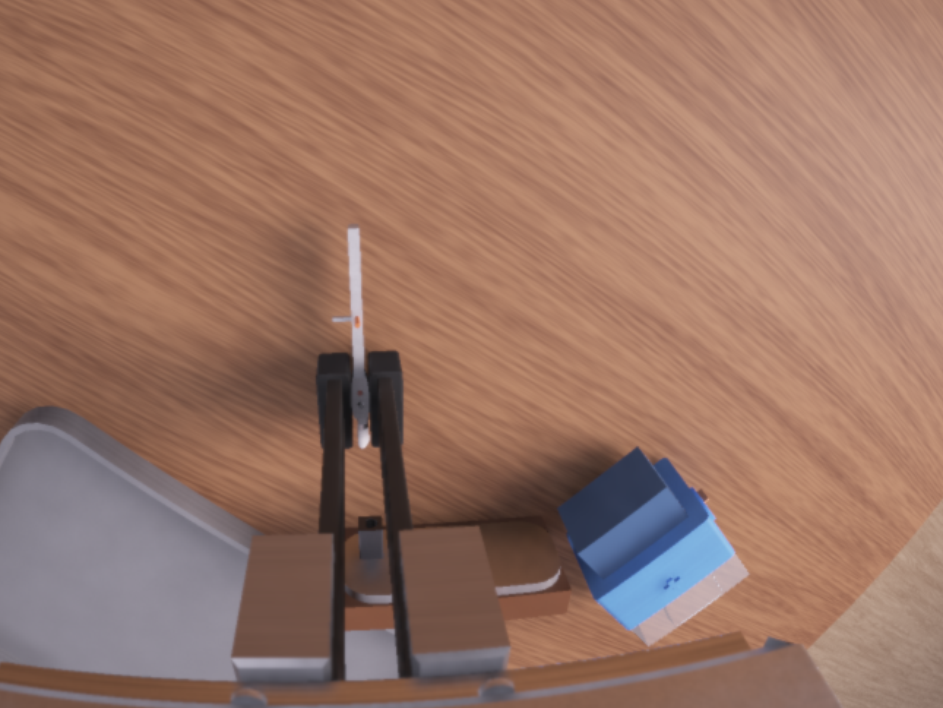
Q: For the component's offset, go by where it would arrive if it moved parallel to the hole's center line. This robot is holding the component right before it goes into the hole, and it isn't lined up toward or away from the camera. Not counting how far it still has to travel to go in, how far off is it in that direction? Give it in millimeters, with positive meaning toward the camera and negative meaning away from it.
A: -7.2 mm
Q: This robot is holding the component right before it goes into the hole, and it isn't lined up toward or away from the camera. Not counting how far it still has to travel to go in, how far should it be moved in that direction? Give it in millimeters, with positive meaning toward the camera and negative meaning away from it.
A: +7.2 mm
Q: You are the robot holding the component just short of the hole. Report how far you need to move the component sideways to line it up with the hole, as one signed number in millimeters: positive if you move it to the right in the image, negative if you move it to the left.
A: +1.6 mm
